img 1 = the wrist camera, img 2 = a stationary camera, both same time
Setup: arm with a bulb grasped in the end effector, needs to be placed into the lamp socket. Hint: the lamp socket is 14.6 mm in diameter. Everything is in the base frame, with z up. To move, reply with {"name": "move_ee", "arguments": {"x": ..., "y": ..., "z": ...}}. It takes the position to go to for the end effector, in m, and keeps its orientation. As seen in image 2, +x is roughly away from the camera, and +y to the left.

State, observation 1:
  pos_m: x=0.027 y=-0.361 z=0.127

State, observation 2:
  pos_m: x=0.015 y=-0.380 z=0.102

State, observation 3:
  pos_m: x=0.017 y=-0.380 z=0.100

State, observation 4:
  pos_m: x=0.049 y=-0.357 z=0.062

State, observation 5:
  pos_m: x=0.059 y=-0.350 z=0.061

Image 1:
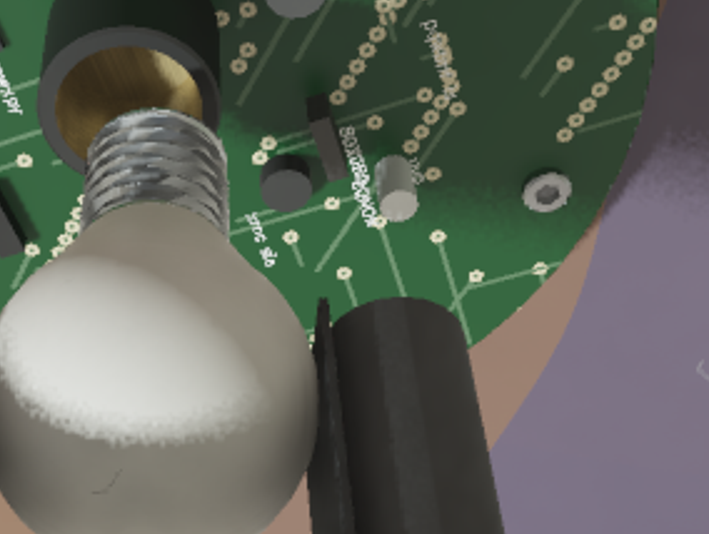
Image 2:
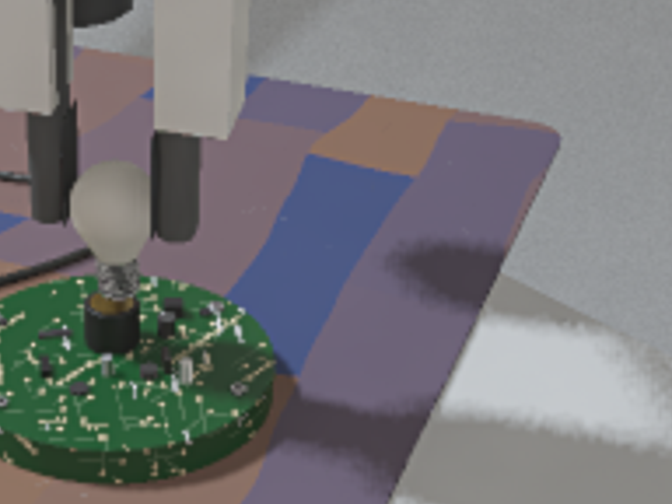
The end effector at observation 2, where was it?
x=0.015 y=-0.380 z=0.102
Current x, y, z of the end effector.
x=0.059 y=-0.350 z=0.061
